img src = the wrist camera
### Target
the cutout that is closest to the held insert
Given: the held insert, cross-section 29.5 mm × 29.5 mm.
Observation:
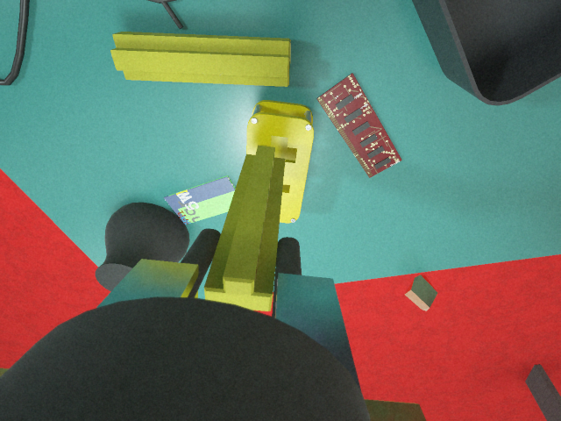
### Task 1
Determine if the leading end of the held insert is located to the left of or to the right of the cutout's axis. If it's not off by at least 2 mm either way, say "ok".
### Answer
Left
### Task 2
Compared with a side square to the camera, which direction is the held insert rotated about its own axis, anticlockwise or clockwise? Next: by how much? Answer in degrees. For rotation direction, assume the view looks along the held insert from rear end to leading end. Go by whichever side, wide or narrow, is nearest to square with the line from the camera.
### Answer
Anticlockwise, 6.1°
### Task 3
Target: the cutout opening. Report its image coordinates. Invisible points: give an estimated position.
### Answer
(278,153)
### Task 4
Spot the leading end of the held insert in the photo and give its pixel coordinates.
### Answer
(265,163)
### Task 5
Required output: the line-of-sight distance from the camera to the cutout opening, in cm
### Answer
24.2 cm
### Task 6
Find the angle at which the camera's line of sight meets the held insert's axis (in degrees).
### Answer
29.9°
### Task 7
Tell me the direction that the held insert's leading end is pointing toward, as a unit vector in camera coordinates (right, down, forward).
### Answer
[0.04, -0.62, 0.78]
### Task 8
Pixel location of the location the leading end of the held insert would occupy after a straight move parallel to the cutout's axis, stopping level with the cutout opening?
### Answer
(267,152)
